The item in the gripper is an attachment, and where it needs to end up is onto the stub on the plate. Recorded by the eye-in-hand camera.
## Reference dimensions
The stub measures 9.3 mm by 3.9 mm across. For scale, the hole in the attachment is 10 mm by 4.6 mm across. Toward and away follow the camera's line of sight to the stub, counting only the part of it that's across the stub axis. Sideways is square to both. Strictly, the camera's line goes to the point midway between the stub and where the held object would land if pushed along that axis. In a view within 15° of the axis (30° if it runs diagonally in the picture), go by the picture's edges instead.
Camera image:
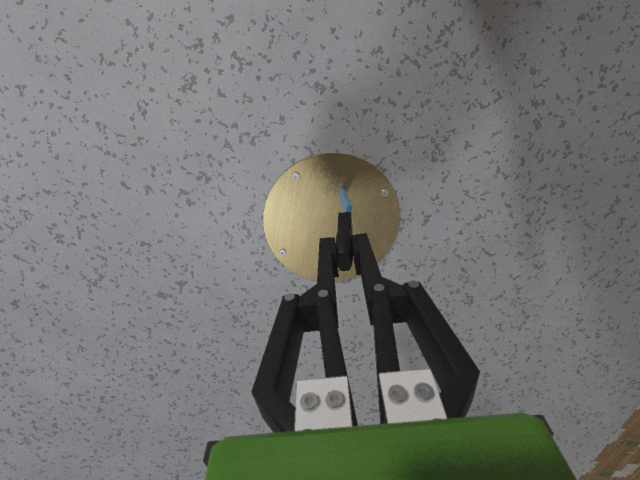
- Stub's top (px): (348, 211)
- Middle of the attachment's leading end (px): (345, 220)
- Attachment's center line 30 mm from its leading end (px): (344, 252)
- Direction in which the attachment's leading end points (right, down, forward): [0.08, -0.65, 0.75]
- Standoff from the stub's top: 20.5 mm
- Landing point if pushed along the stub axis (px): (341, 210)
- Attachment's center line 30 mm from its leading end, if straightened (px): (352, 239)

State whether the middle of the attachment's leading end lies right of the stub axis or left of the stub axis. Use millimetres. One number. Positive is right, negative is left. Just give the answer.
-4.3

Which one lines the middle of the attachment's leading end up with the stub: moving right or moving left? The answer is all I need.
Right

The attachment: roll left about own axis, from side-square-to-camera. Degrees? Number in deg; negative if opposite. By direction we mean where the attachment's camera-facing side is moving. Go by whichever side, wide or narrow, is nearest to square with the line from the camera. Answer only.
6.1

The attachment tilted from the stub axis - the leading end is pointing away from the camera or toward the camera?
Toward

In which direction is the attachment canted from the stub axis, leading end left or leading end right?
Right

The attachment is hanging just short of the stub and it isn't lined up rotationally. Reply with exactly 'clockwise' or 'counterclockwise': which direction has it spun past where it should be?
counterclockwise

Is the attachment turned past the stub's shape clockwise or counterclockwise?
counterclockwise

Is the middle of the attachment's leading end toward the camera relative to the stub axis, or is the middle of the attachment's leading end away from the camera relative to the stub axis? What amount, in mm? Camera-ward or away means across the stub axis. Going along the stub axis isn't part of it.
Toward, 2.6 mm

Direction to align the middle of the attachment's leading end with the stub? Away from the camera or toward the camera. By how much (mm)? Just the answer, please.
Away, 2.6 mm
